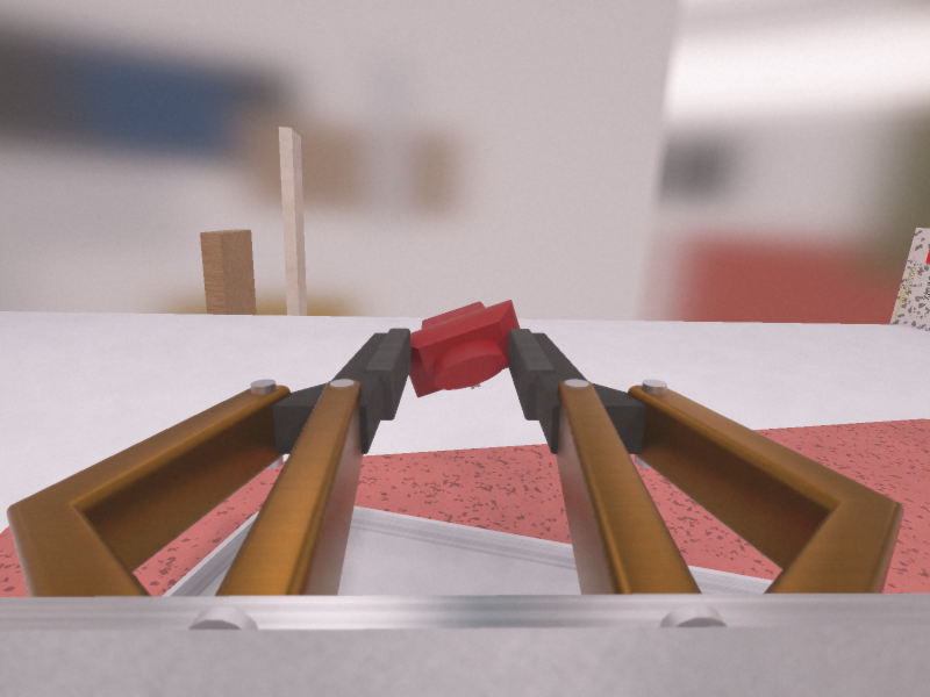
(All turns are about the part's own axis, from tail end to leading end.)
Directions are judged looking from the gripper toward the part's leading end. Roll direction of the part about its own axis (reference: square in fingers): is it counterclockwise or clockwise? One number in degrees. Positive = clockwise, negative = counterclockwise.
-18
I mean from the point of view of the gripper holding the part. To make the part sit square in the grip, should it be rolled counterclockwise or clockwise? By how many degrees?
18 degrees clockwise
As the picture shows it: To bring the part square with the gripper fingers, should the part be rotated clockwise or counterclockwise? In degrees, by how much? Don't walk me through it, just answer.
18 degrees clockwise
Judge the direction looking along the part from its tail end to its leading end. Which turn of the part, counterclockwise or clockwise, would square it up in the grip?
Clockwise
